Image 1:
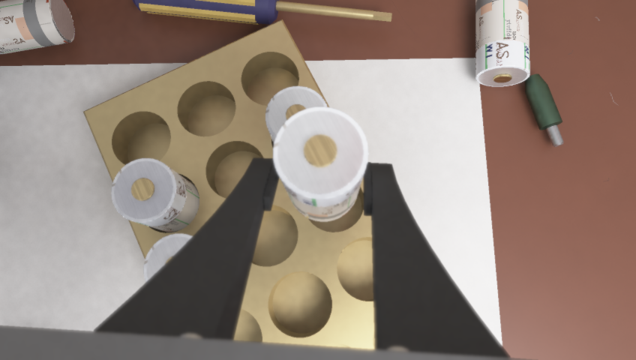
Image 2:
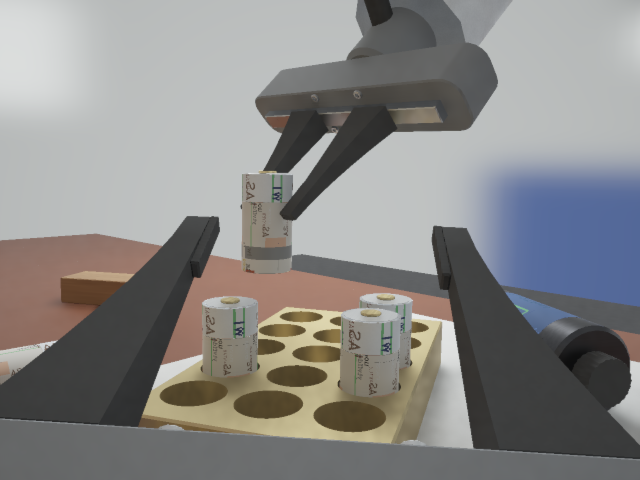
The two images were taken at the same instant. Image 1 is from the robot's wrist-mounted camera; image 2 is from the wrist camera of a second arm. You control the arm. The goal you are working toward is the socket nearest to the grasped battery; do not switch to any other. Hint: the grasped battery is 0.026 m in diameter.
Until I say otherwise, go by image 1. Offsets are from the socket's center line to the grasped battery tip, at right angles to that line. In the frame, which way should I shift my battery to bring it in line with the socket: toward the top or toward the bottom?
top

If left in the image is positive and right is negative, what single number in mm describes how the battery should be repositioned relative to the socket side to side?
-4.5 mm

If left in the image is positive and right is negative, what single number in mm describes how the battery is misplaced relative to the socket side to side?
+4.5 mm
